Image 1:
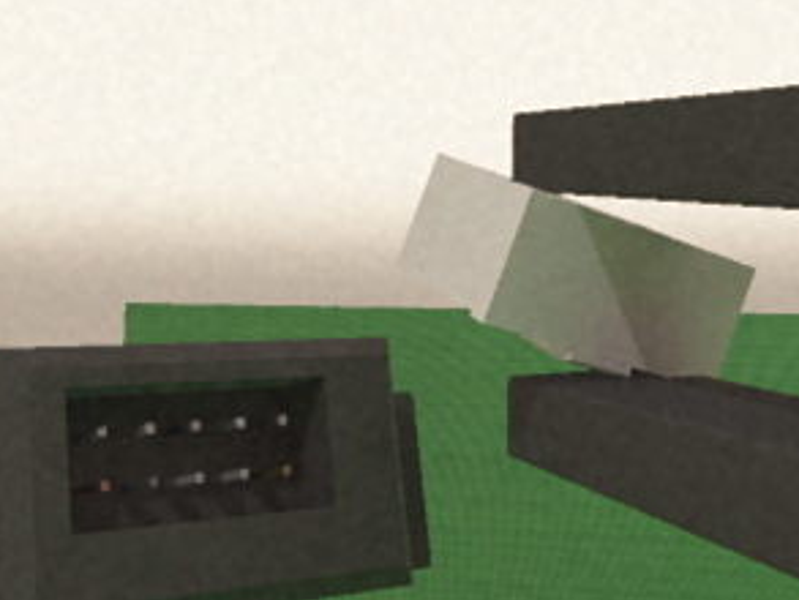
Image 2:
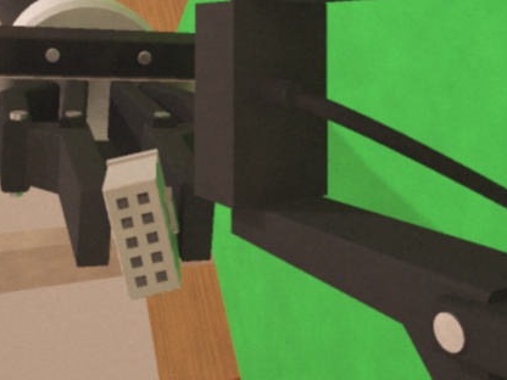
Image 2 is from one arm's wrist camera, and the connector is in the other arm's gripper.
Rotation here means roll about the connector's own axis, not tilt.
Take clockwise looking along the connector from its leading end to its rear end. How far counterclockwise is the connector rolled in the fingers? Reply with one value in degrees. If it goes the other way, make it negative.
16
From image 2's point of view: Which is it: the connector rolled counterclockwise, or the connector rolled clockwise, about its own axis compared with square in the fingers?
counterclockwise
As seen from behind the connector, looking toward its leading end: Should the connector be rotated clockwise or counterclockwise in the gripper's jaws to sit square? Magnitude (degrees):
counterclockwise, 16 deg
